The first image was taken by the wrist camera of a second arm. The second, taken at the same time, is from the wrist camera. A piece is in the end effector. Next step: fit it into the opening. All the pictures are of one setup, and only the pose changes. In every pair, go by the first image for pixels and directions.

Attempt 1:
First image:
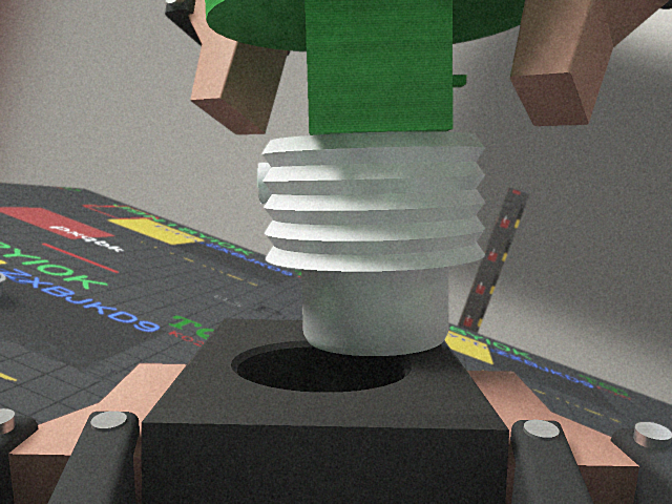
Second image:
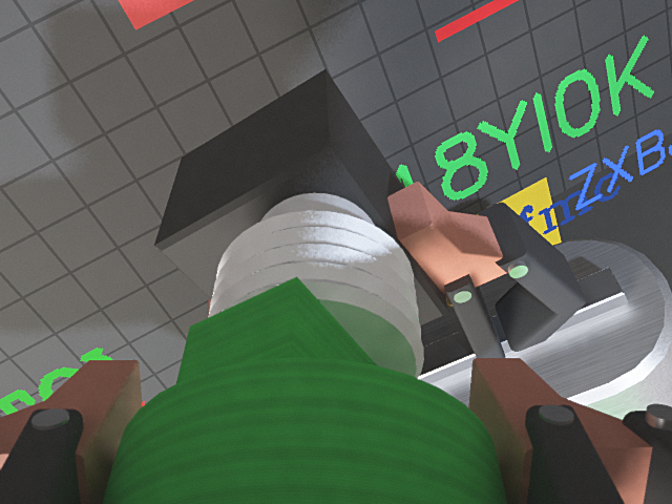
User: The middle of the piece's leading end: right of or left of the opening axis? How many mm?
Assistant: right, 9 mm
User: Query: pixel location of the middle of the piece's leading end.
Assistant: [375, 336]
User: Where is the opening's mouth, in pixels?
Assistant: [321, 362]

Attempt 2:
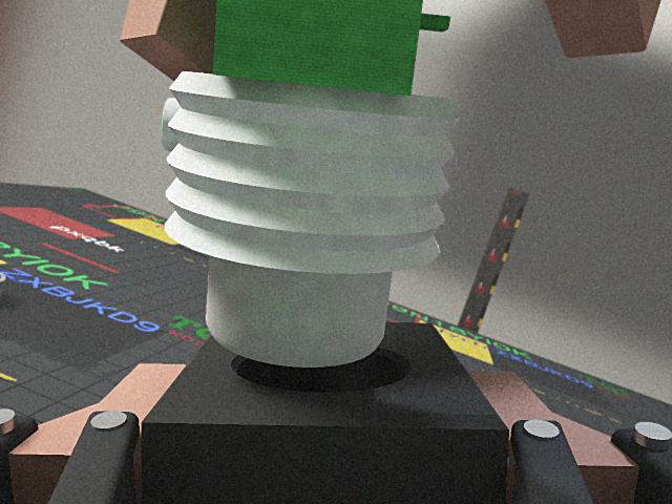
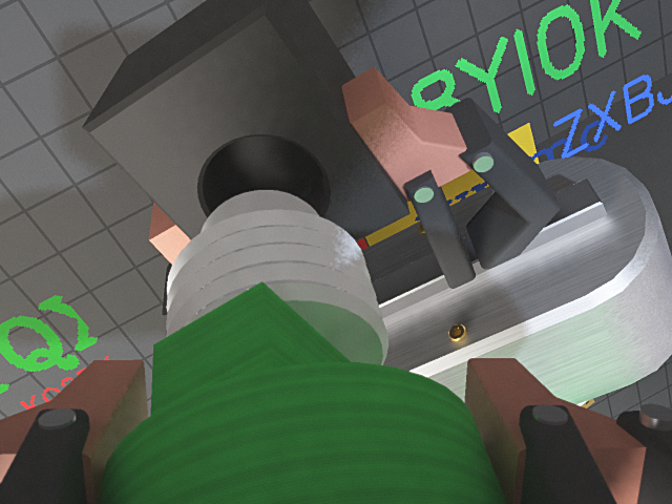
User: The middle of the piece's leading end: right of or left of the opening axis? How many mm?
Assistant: left, 4 mm
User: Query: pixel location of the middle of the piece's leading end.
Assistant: [295, 330]
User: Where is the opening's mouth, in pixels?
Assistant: [321, 362]

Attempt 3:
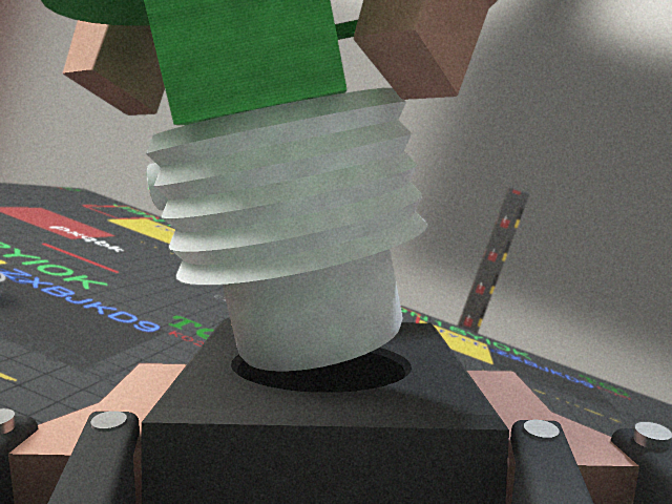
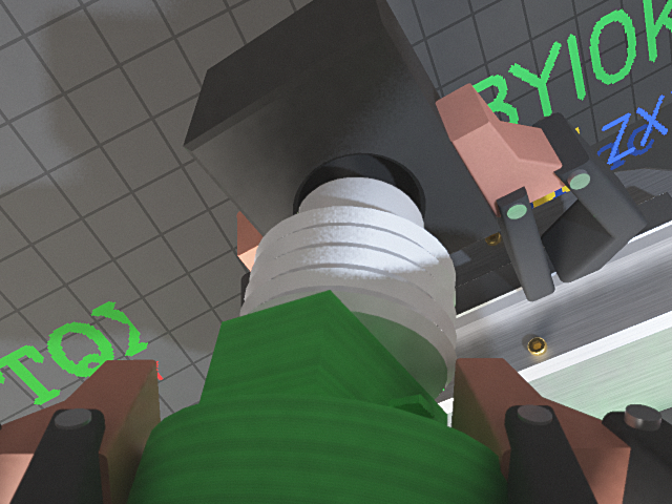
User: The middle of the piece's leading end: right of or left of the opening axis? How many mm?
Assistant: 0 mm
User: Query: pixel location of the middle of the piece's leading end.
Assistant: [321, 338]
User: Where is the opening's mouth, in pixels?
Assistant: [321, 362]

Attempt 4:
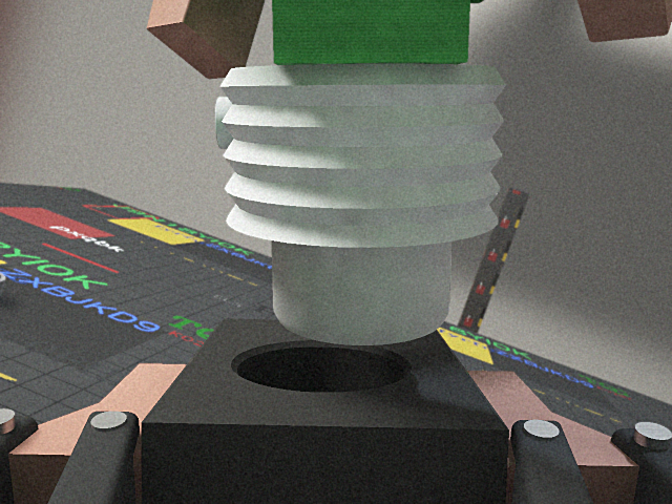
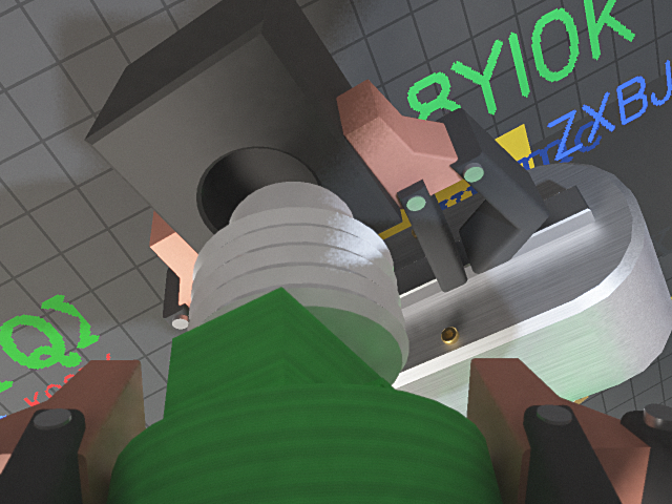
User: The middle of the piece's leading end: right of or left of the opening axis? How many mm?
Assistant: right, 6 mm
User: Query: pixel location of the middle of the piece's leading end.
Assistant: [360, 313]
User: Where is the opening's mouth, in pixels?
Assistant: [321, 362]

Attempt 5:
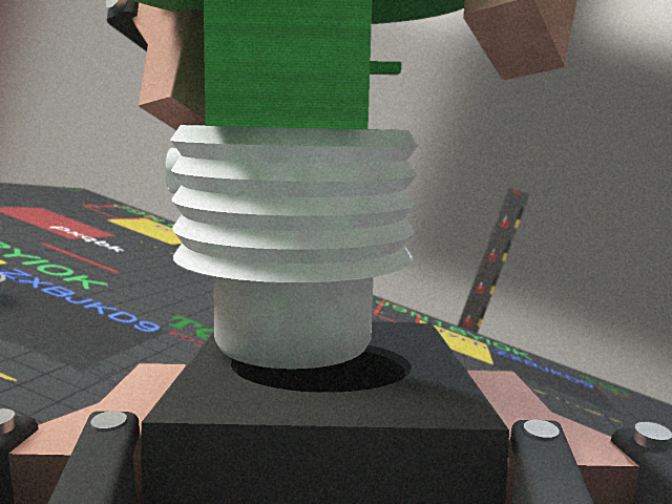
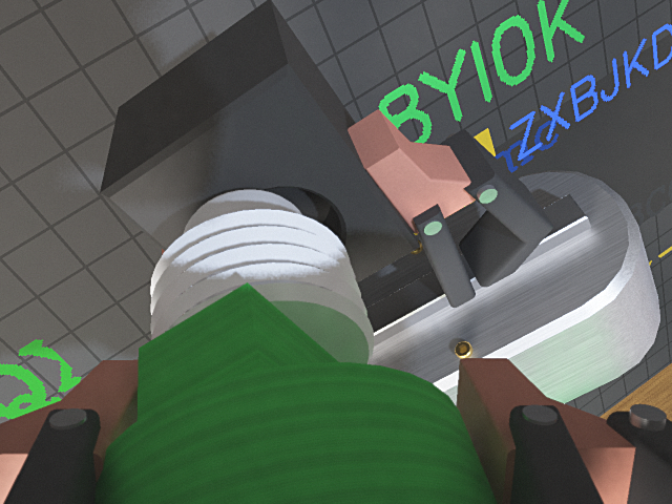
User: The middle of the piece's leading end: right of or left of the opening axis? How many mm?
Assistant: left, 5 mm
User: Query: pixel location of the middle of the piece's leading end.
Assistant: [293, 341]
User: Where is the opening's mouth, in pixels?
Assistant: [321, 362]
